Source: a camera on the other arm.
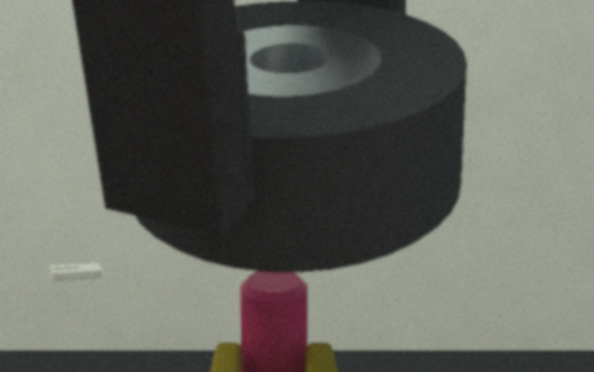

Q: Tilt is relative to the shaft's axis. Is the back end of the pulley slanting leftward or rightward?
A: It slants leftward.
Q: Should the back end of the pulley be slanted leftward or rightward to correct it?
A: It should be slanted rightward.
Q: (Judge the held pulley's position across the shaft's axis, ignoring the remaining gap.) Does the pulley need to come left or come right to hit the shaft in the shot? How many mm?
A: Left, 2.5 mm
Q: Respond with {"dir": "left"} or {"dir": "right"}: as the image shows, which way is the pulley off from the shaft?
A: {"dir": "right"}
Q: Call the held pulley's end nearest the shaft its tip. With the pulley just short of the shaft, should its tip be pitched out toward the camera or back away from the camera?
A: Out toward the camera
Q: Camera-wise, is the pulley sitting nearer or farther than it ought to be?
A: farther
